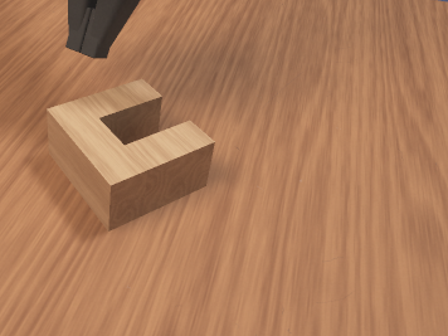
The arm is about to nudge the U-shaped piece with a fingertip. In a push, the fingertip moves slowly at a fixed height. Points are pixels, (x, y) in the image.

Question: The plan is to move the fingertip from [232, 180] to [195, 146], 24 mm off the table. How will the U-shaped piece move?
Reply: It slides, and turns counterclockwise by about 20° (seen from above).
